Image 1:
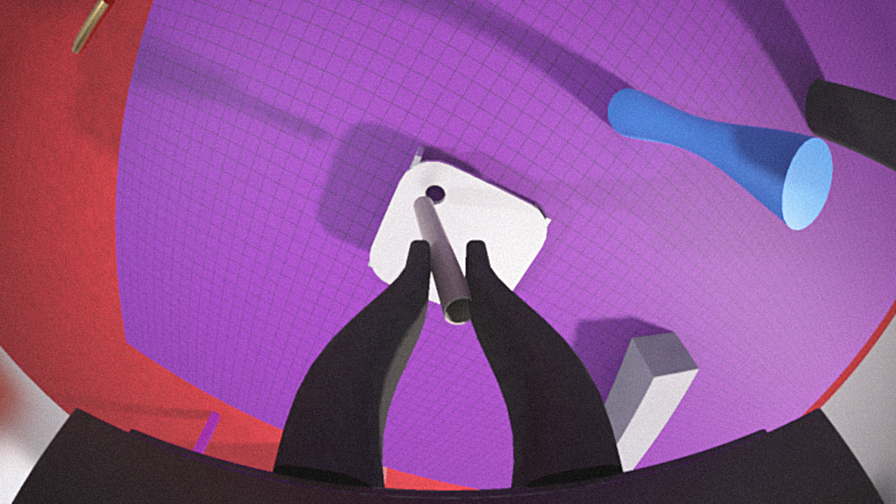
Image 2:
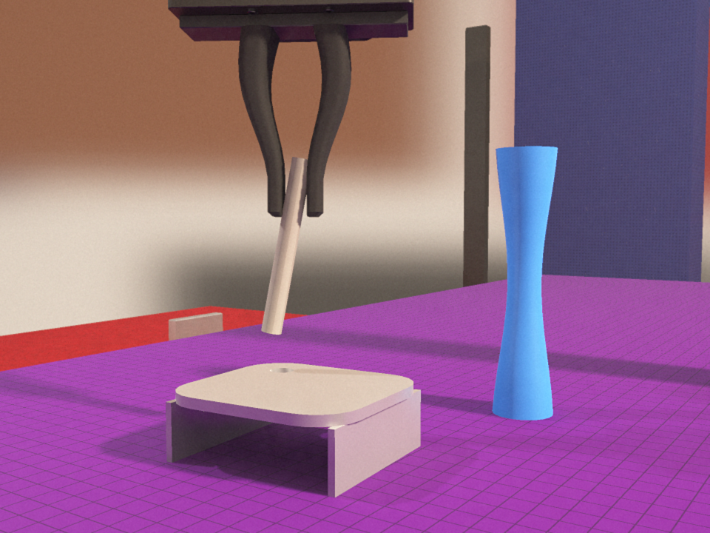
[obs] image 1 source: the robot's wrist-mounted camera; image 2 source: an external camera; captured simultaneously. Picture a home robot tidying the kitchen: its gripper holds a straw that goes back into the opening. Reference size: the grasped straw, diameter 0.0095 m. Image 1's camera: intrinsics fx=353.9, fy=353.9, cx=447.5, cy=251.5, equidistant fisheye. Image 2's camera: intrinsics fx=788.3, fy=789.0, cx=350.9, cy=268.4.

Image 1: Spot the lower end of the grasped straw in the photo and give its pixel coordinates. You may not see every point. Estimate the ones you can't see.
x=423, y=205

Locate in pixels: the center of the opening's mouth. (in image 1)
x=435, y=194

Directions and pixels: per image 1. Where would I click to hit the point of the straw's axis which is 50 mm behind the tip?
x=440, y=255

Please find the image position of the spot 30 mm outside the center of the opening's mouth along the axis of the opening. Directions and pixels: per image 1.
x=432, y=217

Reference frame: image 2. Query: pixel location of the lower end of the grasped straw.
x=271, y=332

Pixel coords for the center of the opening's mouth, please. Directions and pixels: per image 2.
x=281, y=370

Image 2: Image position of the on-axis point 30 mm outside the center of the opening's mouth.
x=281, y=306

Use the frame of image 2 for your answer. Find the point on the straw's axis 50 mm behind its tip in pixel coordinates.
x=290, y=227

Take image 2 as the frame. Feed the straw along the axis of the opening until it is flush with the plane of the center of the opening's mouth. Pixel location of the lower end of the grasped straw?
x=271, y=369

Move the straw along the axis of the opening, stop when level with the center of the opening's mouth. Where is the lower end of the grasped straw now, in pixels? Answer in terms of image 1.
x=425, y=193

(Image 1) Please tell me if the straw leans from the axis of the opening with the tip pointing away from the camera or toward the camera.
Away

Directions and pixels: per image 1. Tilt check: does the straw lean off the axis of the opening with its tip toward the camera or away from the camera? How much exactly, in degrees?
Away, 2°

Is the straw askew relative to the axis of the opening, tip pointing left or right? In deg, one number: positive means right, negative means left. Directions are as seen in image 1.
-10

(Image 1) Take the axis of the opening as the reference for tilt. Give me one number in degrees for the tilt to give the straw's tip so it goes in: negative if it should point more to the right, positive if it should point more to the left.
-10°

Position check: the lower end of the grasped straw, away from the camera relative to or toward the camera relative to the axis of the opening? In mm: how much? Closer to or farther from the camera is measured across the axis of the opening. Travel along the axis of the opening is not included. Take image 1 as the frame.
Toward, 0.2 mm

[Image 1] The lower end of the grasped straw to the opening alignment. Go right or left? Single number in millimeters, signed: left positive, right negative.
-5.1

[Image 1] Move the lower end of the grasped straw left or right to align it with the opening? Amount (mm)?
Right, 5.1 mm

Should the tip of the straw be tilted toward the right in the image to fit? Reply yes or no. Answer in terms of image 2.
yes

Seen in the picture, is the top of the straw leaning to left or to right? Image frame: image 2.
right
